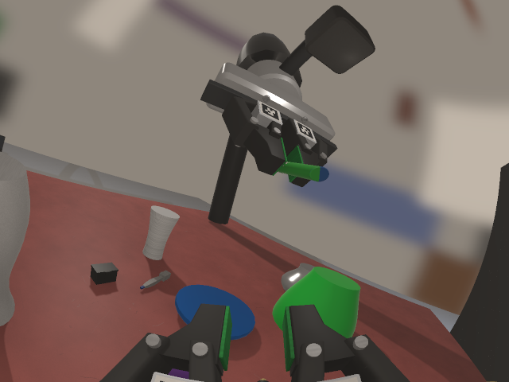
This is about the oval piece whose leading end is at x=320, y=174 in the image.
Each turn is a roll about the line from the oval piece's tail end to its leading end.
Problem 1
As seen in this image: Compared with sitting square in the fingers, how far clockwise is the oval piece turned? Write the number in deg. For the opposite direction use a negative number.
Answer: -18
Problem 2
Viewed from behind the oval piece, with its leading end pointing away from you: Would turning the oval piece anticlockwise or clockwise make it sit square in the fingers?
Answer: Anticlockwise
